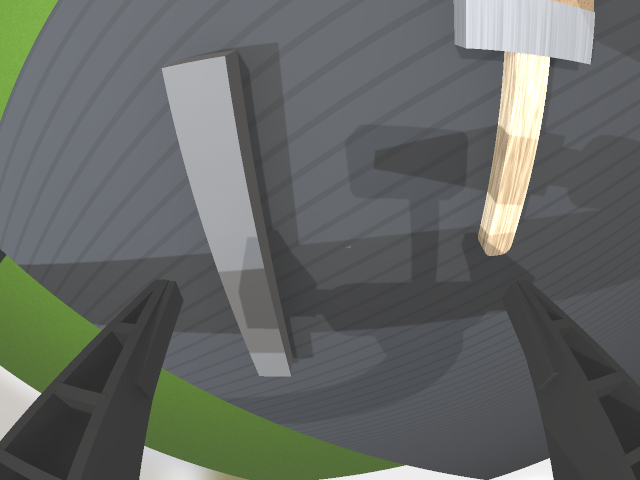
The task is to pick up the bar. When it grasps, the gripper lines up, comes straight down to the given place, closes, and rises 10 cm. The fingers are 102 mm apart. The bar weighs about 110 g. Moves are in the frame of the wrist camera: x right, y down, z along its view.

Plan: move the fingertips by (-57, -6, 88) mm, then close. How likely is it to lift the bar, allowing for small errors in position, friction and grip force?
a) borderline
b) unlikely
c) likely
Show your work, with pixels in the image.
Open fingertips: (154, 255) and (325, 259)
Their height above the table: 9 mm
Way in: clear.
The fingers overlap it by 11 mm from their tips.
Width at the pads: 26 mm
Once gripped, the pads press on it head-on.
Weight: about 110 g
Center of mass: (246, 267), 6 mm horizontally from the middle of where it's gripped
The pads can hold that.
Answer: c
